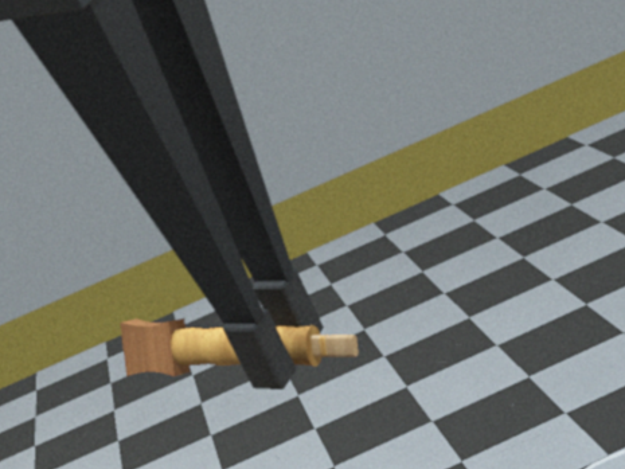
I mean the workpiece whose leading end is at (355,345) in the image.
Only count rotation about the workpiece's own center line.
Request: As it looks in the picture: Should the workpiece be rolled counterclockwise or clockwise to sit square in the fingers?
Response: counterclockwise
